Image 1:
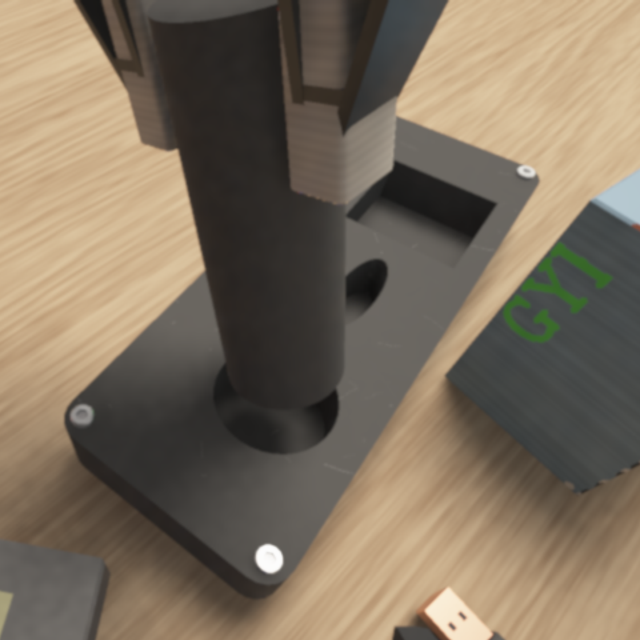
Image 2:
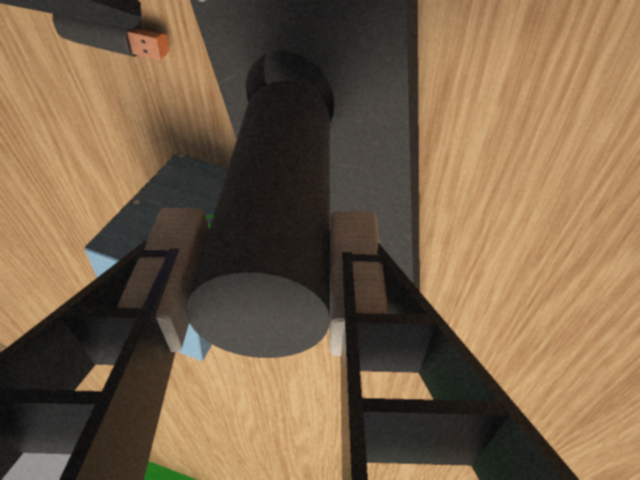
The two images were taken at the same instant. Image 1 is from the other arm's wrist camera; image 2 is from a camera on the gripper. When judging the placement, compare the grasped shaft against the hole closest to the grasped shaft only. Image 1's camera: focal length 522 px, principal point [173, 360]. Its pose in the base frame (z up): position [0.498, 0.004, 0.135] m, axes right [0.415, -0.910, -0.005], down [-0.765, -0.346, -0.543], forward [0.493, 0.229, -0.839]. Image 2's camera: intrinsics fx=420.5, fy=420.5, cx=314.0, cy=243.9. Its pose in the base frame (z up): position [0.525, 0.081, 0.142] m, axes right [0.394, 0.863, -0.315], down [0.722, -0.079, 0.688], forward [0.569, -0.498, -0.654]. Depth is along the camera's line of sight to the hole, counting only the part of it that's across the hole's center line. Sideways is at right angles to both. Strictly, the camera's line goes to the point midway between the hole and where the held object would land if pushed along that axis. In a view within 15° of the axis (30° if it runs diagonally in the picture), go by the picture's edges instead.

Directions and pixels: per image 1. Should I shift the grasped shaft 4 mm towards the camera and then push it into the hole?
No. Tilt the grasped shaft's back end 16 degrees right and 6 degrees towards the camera, pivoting on its tip. Then make that move, and push it straight in.
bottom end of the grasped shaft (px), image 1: [284, 364]
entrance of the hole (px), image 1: [275, 395]
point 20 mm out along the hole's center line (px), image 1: [290, 351]
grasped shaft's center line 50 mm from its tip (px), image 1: [263, 174]
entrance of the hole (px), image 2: [289, 99]
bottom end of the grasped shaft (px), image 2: [287, 122]
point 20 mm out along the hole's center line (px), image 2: [265, 129]
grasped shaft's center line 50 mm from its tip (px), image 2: [272, 224]
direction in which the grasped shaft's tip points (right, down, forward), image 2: [0.03, -0.70, 0.72]
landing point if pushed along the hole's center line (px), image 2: [295, 110]
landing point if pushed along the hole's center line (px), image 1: [279, 381]

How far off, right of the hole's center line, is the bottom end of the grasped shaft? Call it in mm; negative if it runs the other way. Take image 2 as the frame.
4

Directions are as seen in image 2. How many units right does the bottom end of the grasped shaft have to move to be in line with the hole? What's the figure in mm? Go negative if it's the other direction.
-4

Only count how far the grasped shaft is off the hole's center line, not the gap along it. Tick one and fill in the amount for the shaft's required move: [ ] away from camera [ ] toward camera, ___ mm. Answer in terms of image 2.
Toward camera, 2 mm
